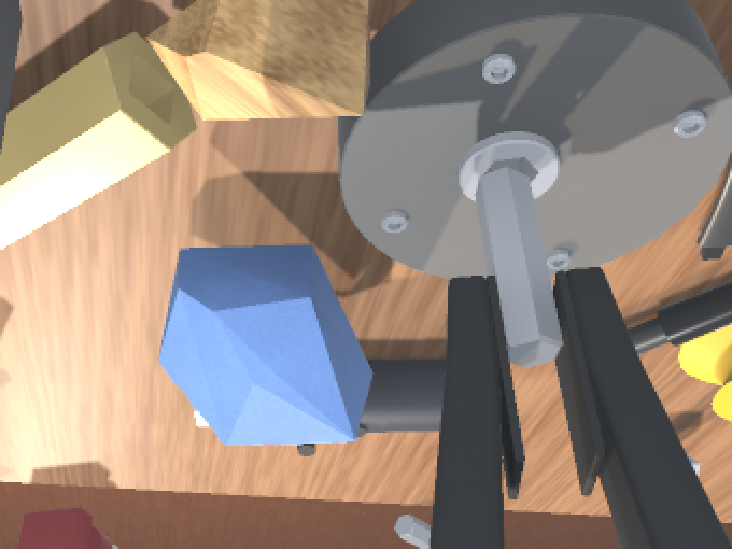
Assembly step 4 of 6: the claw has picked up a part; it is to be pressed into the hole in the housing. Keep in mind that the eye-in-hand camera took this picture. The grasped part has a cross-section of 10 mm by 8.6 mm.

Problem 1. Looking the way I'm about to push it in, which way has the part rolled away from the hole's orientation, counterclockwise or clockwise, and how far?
Counterclockwise, 18°.
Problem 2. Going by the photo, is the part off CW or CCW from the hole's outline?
It's off 18° CCW.
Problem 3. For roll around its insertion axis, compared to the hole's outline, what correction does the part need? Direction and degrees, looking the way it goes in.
Clockwise 18°
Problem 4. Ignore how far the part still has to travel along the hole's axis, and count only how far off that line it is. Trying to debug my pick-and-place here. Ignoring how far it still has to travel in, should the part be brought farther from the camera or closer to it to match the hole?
Farther
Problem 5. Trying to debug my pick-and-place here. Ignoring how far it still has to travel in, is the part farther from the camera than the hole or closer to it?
Closer
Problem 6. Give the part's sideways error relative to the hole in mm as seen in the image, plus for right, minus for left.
-1.6 mm
